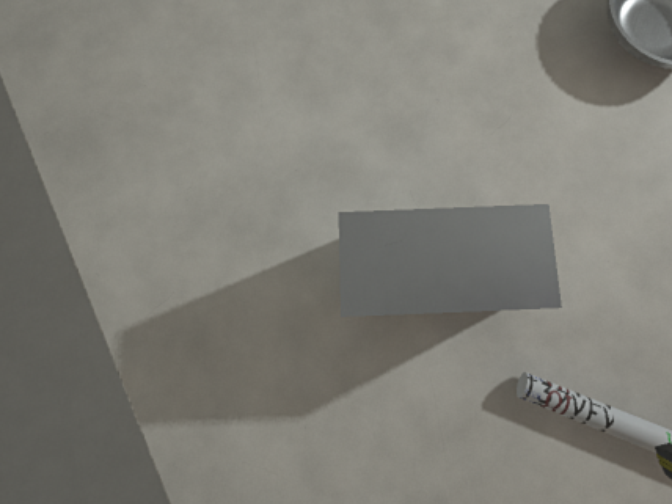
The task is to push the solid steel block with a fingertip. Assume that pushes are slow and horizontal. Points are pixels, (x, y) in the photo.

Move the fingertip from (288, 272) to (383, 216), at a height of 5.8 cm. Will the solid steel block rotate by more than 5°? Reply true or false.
true
